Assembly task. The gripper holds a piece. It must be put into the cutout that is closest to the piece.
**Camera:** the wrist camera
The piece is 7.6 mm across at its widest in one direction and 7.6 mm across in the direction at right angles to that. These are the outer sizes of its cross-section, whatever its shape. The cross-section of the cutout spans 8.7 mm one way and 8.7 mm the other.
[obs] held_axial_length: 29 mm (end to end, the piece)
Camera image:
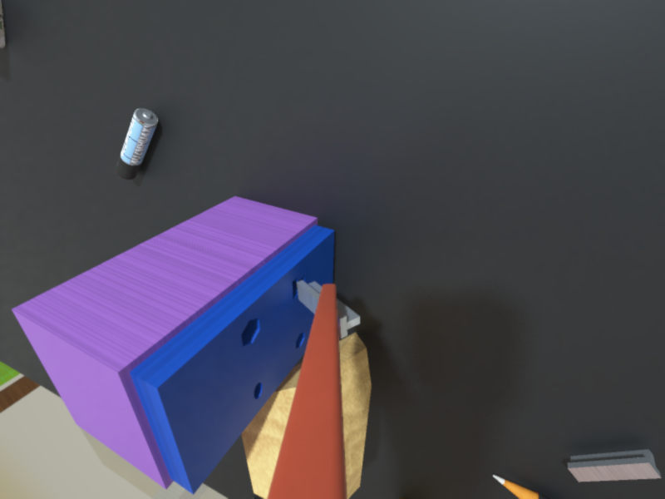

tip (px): (306, 287)
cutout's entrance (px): (298, 285)
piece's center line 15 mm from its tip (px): (327, 305)
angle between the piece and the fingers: 35°
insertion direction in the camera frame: [-0.89, -0.26, 0.38]
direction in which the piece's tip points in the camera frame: [-0.55, -0.33, 0.77]
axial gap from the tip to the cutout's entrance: 3 mm
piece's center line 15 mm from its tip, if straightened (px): (341, 300)
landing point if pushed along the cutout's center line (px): (298, 285)

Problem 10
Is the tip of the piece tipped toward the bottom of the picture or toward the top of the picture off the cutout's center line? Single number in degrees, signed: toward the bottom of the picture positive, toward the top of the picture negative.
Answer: -13

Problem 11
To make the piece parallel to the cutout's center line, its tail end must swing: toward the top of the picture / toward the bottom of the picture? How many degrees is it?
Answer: 13° up

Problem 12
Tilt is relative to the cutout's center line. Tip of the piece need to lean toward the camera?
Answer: Yes

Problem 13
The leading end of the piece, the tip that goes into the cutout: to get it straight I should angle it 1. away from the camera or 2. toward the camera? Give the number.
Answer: 2
